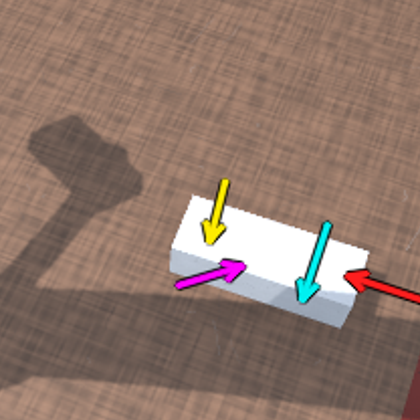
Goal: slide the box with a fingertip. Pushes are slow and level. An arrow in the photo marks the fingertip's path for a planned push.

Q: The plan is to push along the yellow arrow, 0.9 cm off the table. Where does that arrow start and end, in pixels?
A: From (225, 181) to (209, 240)

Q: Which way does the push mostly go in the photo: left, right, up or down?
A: down

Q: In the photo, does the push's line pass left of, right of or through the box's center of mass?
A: Left of it

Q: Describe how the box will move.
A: It slides, and turns counterclockwise by about 25° (seen from above).
